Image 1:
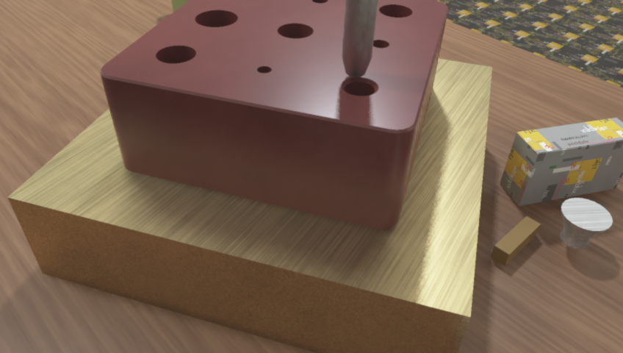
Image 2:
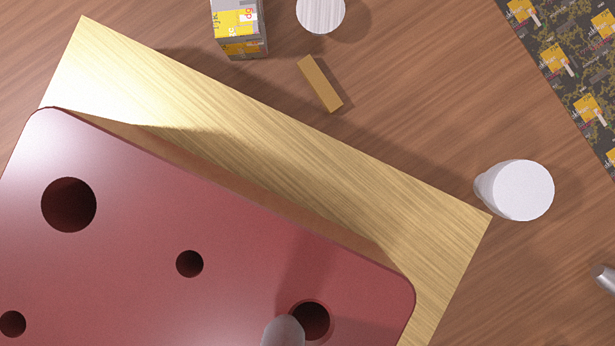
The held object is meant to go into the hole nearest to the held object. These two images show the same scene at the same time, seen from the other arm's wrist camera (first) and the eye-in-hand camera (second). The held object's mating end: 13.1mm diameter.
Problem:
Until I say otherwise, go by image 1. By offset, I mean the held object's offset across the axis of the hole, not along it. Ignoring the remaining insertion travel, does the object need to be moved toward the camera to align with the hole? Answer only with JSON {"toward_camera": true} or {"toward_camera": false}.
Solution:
{"toward_camera": true}
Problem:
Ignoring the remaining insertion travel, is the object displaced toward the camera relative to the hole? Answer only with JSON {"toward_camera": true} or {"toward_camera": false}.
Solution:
{"toward_camera": false}
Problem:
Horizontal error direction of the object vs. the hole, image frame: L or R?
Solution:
L
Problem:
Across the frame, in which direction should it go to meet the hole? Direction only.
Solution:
right
